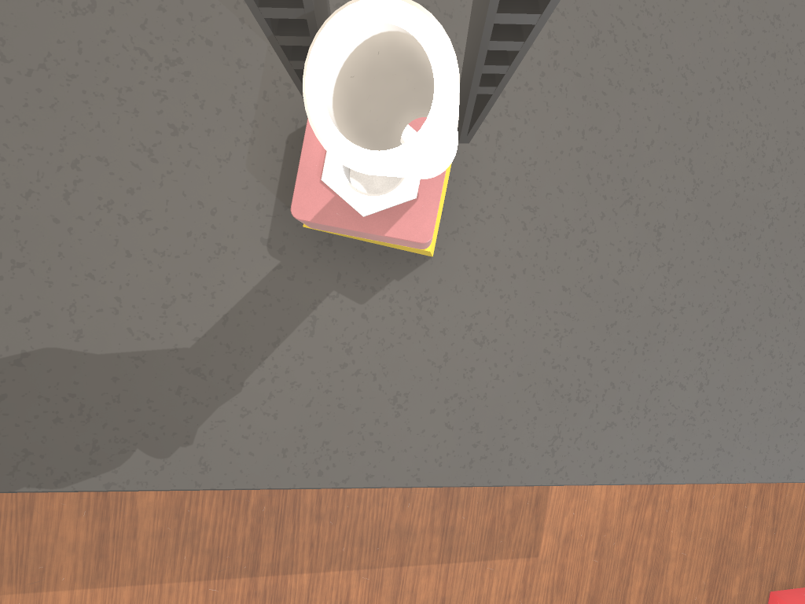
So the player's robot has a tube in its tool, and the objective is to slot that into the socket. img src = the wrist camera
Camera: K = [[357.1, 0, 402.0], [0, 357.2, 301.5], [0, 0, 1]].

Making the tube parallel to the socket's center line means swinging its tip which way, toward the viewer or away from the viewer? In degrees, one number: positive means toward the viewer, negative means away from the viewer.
17
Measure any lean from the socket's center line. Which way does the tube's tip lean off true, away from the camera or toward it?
Away
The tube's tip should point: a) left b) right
a
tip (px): (423, 143)
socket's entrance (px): (373, 160)
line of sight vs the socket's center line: 22°
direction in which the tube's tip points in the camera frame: [0.14, -0.32, 0.94]
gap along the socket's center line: 17.2 mm
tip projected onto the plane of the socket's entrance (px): (423, 155)
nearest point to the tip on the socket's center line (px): (369, 148)
